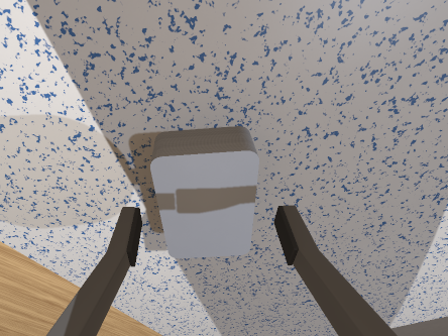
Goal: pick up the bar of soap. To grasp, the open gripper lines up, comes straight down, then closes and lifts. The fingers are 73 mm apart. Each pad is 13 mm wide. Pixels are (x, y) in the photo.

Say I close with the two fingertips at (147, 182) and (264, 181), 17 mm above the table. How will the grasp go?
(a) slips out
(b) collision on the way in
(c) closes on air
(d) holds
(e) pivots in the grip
d
